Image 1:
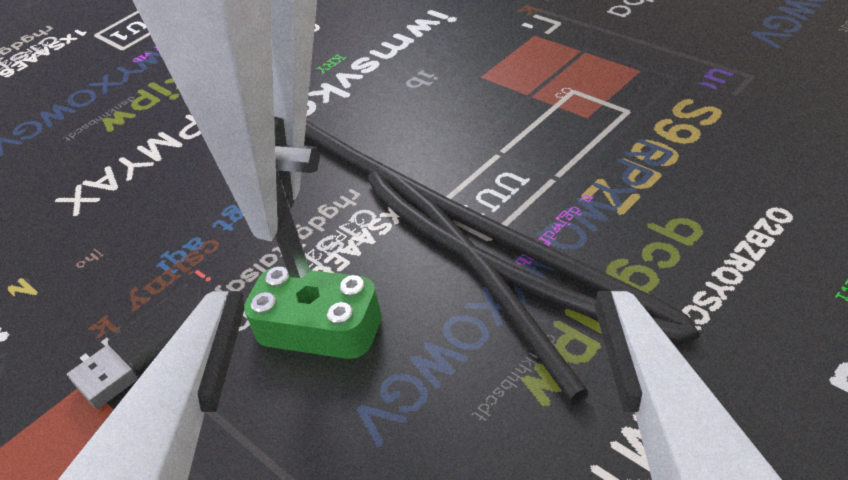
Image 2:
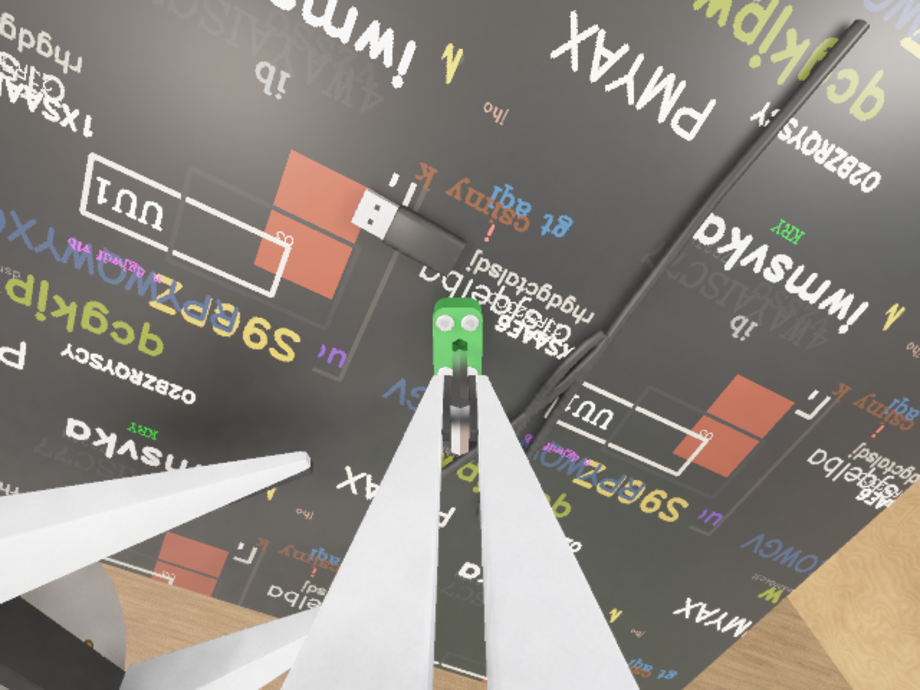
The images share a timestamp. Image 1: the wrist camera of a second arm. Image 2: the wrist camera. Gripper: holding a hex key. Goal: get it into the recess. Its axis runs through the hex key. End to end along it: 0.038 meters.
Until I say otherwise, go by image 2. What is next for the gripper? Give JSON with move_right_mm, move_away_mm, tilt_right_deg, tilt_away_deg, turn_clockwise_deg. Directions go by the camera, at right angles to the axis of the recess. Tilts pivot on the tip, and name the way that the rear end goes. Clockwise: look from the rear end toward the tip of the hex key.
{"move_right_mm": 0.0, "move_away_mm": 0.1, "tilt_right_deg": 0, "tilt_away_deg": 0, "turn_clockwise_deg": 0}
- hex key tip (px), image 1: [299, 271]
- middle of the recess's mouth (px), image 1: [307, 294]
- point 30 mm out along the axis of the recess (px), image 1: [277, 205]
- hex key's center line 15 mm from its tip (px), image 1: [283, 225]
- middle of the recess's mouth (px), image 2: [459, 346]
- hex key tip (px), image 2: [459, 356]
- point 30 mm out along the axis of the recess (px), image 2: [459, 387]
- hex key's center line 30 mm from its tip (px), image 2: [460, 401]
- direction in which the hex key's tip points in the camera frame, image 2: [0.00, -0.41, 0.91]
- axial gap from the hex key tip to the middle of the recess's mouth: 8.5 mm
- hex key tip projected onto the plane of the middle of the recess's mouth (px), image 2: [459, 346]
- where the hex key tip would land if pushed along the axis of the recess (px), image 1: [307, 294]
